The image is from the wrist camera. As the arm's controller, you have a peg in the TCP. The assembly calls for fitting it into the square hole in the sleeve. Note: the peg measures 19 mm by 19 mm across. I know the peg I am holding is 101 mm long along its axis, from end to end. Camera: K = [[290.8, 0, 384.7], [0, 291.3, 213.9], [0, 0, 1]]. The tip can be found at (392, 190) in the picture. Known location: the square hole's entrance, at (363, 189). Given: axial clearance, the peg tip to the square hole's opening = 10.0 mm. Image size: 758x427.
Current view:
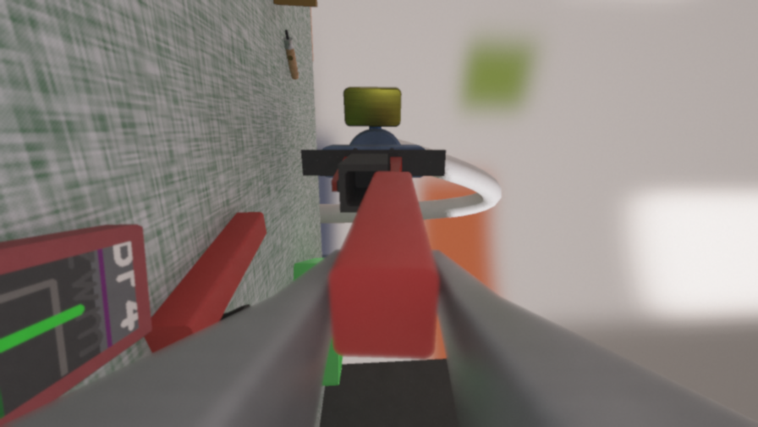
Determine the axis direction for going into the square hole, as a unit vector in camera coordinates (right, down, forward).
[0.01, -0.29, 0.96]

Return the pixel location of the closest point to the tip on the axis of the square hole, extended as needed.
(361, 193)

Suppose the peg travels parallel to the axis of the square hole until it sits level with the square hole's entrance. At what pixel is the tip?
(392, 186)

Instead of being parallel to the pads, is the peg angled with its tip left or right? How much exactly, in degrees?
right, 2 deg

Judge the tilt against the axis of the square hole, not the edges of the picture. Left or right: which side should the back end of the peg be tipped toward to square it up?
Right

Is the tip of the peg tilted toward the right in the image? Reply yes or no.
yes

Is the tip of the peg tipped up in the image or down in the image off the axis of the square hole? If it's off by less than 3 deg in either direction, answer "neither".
neither

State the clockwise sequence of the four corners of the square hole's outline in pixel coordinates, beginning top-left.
(344, 171), (381, 171), (381, 206), (346, 206)

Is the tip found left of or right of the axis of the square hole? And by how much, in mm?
right, 15.8 mm

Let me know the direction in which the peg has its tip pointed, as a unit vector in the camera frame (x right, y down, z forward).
[0.04, -0.30, 0.95]

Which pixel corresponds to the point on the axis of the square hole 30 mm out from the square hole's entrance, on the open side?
(357, 203)

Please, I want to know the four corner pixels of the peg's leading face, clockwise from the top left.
(373, 171), (411, 171), (410, 208), (374, 207)

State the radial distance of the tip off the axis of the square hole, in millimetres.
15.9 mm
